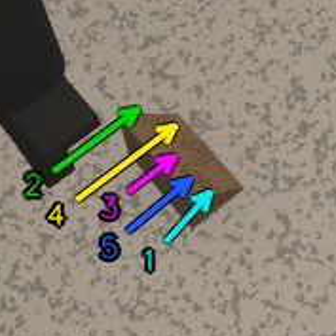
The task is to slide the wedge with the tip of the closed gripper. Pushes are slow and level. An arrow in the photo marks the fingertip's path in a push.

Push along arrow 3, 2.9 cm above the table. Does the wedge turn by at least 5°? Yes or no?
No
